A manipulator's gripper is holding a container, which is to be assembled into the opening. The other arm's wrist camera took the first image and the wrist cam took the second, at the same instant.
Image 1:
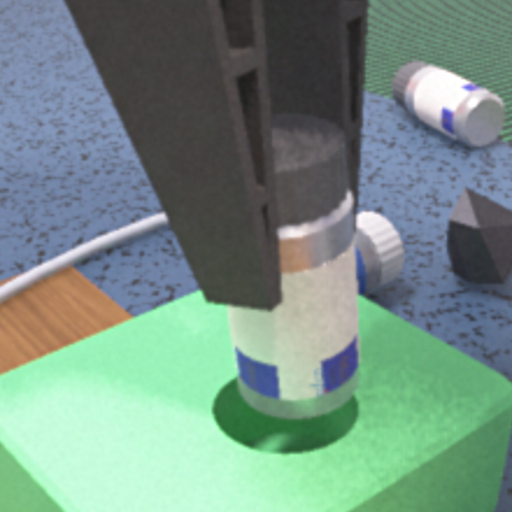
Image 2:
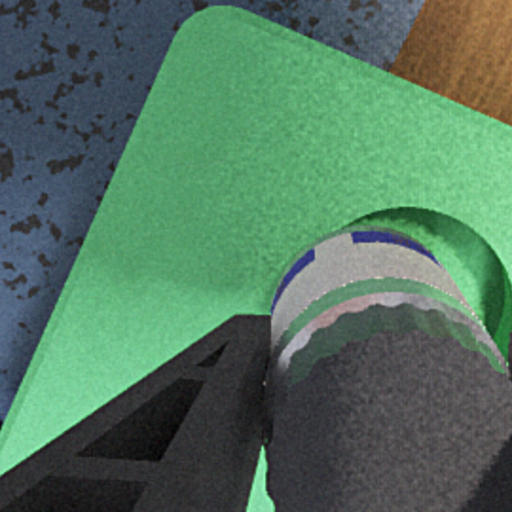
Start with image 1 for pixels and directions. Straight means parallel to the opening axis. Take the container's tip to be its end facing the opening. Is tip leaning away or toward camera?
away
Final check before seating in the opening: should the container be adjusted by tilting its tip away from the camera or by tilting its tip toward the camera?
It should be adjusted by tilting its tip 4° toward the camera.
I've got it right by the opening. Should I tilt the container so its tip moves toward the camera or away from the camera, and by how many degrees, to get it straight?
Tip toward the camera, 4°
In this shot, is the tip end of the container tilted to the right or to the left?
It's tilted to the right.
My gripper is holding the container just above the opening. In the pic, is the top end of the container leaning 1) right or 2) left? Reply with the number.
2
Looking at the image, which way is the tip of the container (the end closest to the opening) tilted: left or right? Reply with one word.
right
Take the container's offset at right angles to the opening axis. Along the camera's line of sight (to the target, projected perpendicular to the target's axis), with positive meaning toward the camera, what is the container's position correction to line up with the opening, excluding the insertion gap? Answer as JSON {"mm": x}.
{"mm": 5.7}
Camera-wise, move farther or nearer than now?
Nearer
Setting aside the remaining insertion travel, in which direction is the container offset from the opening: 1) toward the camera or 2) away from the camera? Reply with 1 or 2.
2
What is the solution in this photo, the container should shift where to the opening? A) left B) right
A
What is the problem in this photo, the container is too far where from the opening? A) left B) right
B
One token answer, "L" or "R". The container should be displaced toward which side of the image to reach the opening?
L
